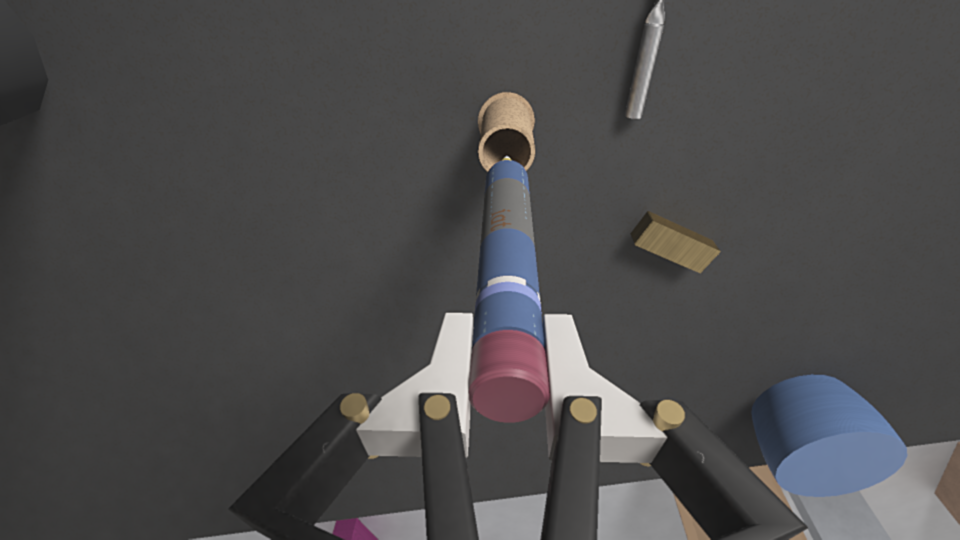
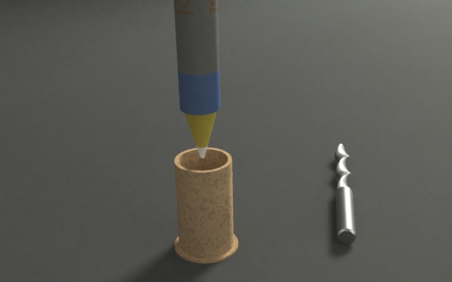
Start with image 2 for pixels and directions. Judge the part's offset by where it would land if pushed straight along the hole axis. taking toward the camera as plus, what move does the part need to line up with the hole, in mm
-1.9 mm
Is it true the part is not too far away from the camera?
Yes
